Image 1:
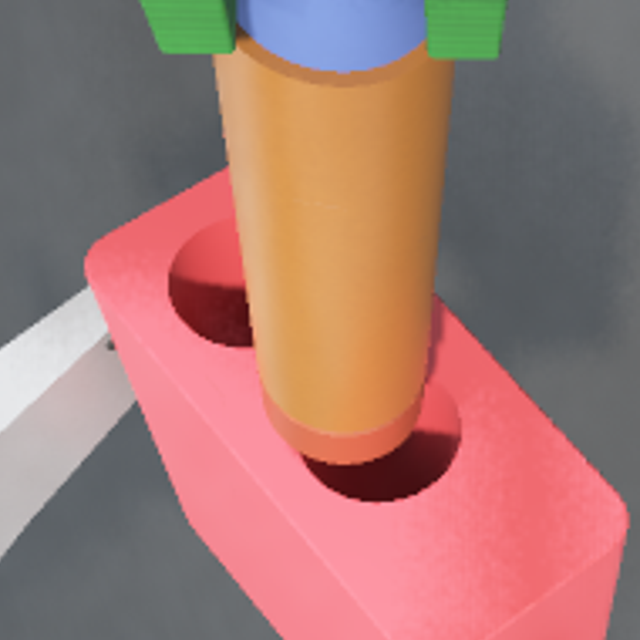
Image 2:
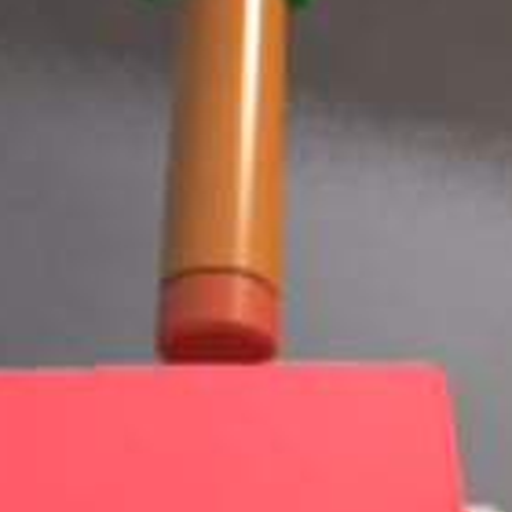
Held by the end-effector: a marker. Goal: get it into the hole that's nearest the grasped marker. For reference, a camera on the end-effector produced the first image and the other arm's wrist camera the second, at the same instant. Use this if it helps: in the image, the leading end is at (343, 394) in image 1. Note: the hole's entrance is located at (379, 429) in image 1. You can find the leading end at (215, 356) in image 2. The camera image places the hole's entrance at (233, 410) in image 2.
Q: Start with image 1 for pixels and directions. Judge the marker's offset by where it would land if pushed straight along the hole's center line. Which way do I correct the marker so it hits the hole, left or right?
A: right
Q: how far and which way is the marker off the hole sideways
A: 3.0 mm left
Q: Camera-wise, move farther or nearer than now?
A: Nearer
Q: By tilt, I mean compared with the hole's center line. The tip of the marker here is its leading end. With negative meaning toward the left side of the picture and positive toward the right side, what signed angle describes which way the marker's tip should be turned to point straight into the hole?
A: +4°
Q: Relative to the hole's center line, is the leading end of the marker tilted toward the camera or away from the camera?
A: Away
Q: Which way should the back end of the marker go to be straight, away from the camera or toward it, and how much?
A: Away from the camera, 6 degrees.
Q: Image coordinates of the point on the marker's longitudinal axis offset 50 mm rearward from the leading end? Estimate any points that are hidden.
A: (336, 87)
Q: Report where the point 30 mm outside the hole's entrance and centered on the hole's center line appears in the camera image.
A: (357, 260)
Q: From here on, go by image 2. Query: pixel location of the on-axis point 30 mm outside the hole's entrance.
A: (215, 214)
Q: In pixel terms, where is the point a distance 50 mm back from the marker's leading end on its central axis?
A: (229, 57)
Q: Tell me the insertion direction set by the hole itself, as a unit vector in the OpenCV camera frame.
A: [0.07, 0.94, -0.33]
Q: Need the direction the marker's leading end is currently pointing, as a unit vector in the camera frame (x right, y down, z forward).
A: [-0.05, 0.94, -0.34]
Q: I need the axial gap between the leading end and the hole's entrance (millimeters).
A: 6.7 mm
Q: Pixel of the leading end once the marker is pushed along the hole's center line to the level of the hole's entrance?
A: (219, 403)
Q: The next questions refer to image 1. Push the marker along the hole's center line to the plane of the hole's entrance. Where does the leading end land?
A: (349, 427)
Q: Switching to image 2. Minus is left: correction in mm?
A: 1.7 mm
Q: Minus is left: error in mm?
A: -1.7 mm
